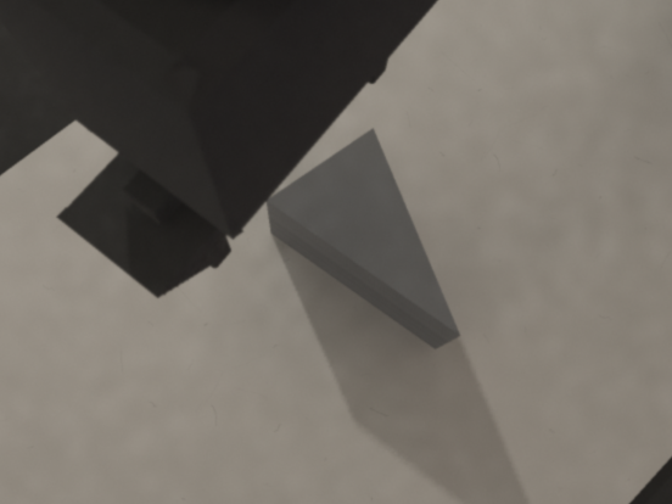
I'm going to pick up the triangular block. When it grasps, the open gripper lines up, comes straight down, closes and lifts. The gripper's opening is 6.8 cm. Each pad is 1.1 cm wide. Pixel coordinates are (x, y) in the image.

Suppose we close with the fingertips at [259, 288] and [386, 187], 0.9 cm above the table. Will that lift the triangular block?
Yes
